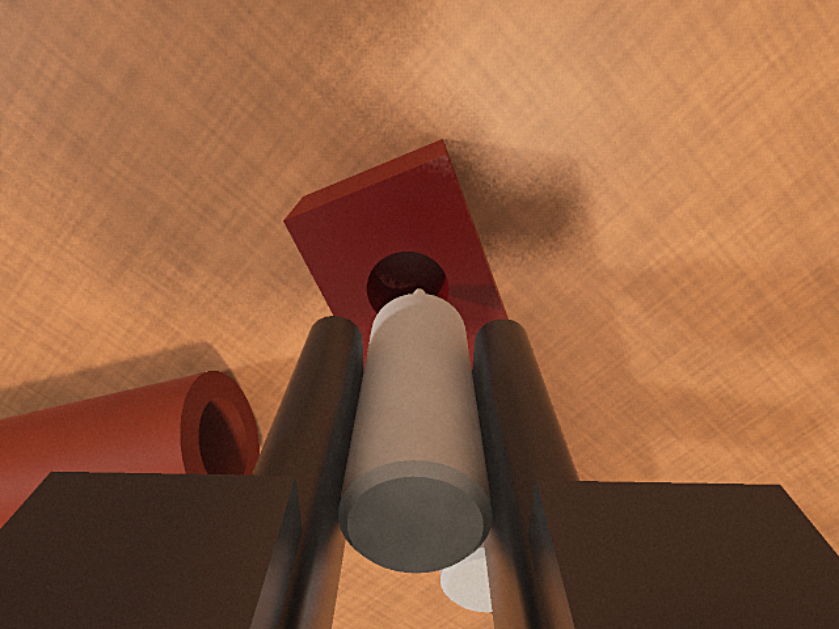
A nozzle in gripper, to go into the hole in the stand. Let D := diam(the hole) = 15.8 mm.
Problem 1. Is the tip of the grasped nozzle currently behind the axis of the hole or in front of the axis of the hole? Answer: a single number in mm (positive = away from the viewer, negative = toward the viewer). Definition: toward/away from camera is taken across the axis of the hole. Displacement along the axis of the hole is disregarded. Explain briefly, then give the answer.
Tip at x=419, y=293, hole at x=407, y=290
Gap along the axis ≈ 3.3 mm
Pushed straight in, it lands at x=419, y=286
Its miss has a component of 4.4 px toward the viewer
Scale that way ≈ 4.76 px/mm
Offset = 4.4 / 4.76 = 0.9 mm
=> -0.9
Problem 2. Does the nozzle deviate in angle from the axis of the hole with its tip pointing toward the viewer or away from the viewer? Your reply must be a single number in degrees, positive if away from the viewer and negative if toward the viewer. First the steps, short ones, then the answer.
If it were straight, the nozzle would be seen about 25° from end-on
It's seen about 25° from end-on
Its rear end leans 25 - 25 = 0°
=> 0
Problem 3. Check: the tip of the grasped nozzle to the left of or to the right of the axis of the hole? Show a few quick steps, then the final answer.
Tip at x=419, y=293, hole at x=407, y=290
Gap along the axis ≈ 3.3 mm
Pushed straight in, it lands at x=419, y=286
Its miss has a component of 11.7 px to the right
Scale that way ≈ 5.21 px/mm
Offset = 11.7 / 5.21 = 2.2 mm
=> right
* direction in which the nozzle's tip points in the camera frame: [0.01, -0.45, 0.89]
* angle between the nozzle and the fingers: 0°
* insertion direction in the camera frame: [0.01, -0.45, 0.89]
